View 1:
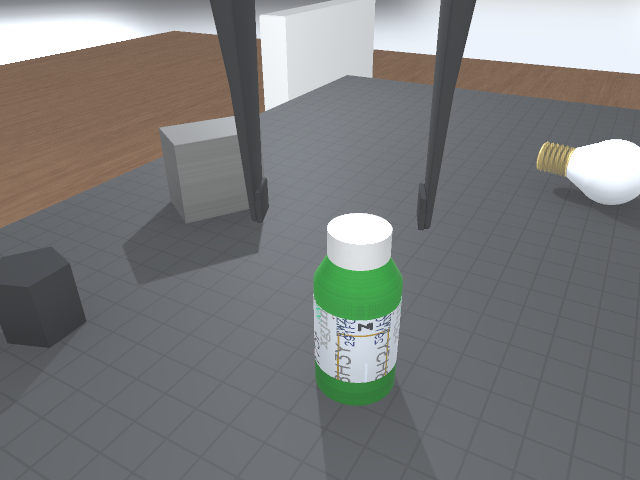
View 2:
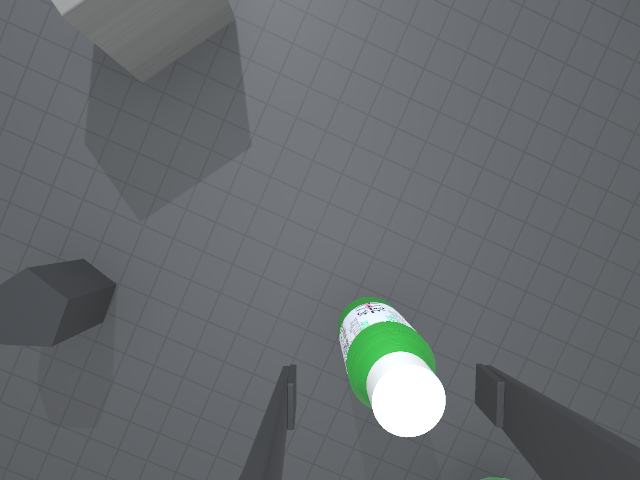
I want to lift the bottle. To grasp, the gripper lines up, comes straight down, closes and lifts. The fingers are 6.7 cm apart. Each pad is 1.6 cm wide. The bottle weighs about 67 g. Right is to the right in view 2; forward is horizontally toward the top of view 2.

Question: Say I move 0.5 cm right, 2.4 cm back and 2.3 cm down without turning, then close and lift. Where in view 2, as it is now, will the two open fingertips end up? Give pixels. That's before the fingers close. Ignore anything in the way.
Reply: (311, 411) and (460, 410)

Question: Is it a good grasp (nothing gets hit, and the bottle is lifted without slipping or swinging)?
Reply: No.

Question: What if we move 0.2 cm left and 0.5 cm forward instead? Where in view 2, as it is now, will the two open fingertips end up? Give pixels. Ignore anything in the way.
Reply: (291, 370) and (470, 370)

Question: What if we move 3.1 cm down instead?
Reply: (299, 351) and (442, 351)

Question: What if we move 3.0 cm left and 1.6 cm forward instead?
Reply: (214, 341) and (396, 341)

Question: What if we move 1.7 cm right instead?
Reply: (343, 383) and (520, 382)

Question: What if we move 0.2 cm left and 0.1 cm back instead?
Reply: (289, 387) and (468, 386)

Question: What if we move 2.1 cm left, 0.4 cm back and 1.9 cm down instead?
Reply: (249, 371) and (404, 370)

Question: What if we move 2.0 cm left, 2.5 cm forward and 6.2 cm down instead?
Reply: (266, 285) and (386, 285)

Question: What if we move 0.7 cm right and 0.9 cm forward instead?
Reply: (316, 360) and (494, 359)
